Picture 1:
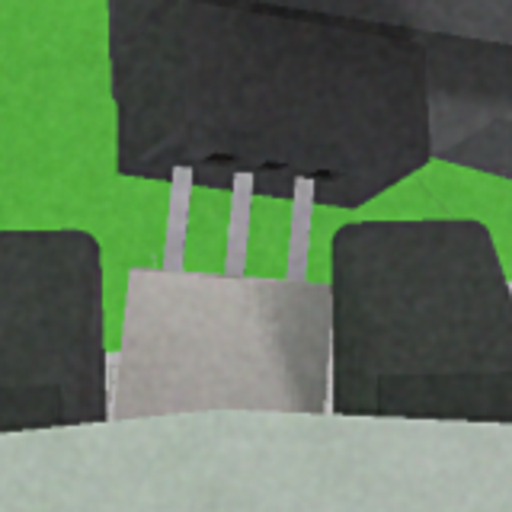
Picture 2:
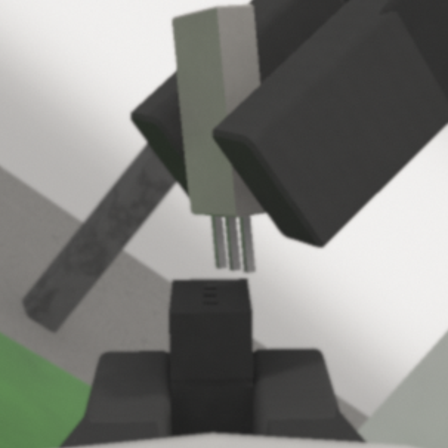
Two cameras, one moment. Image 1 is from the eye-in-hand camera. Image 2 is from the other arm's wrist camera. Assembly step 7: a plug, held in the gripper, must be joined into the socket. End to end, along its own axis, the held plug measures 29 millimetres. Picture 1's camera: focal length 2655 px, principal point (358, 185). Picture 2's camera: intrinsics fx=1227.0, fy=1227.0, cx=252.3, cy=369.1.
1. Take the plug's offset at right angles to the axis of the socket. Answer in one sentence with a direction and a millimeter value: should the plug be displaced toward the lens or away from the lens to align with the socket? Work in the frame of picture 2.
It should be displaced 3.6 mm toward the lens.
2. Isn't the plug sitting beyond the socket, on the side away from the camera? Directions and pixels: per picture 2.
Yes
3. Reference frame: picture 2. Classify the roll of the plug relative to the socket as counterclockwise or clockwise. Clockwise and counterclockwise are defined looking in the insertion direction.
counterclockwise
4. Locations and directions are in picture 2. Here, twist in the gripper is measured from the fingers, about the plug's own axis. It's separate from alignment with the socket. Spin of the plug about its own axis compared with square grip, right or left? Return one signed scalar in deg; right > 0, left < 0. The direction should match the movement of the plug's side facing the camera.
0
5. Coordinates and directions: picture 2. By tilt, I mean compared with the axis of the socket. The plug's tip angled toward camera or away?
toward
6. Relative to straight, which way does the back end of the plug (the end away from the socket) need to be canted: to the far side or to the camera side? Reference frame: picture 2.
Camera side
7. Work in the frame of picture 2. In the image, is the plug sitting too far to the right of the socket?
Yes
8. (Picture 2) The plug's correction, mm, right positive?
-2.9 mm
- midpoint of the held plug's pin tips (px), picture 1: (244, 175)
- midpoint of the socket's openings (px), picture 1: (274, 168)
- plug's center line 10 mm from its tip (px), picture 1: (227, 343)
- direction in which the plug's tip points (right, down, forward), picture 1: [0.08, -0.94, 0.32]
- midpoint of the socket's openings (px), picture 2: (210, 294)
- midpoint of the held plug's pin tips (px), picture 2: (235, 270)
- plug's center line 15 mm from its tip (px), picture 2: (223, 140)
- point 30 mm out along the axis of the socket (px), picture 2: (205, 23)
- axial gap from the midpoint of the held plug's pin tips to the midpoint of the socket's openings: 2.0 mm
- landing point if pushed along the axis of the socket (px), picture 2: (235, 287)
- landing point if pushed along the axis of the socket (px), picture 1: (243, 142)
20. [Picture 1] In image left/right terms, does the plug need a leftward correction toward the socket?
No
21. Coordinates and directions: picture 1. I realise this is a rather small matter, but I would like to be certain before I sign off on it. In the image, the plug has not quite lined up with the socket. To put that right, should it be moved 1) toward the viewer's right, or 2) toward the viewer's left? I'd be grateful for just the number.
1
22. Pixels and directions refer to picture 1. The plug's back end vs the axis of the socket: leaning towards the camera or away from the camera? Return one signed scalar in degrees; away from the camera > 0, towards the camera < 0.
1
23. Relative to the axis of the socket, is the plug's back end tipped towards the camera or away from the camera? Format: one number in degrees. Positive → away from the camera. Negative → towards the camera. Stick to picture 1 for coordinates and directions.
1
